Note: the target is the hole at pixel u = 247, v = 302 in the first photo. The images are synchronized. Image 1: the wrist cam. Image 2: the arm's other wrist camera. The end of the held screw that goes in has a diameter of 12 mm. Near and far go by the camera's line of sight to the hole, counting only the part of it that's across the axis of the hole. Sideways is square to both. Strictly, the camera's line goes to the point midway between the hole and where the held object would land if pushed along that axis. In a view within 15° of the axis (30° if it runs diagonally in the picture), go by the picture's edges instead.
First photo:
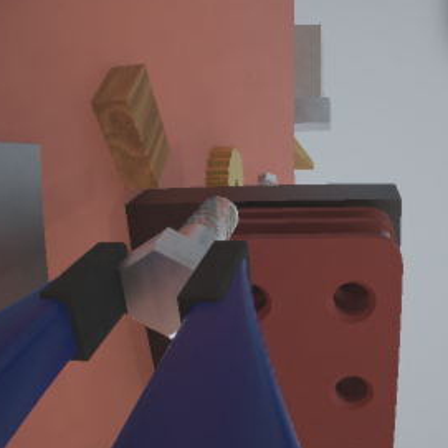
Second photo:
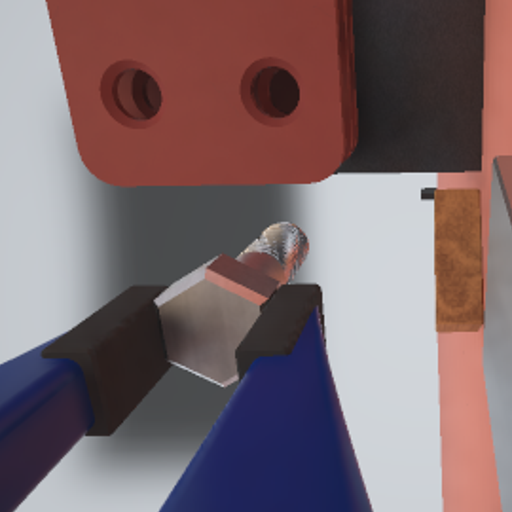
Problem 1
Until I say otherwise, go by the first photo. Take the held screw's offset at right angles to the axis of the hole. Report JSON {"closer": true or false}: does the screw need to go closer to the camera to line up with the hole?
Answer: {"closer": false}
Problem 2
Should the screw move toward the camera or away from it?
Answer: away
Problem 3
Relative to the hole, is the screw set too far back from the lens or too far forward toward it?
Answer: Too far forward toward the lens, 29.0 mm.
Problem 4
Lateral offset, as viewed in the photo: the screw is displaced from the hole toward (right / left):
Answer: Left
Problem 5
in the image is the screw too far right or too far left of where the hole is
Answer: too far left
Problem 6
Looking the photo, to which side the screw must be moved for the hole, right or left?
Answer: Right
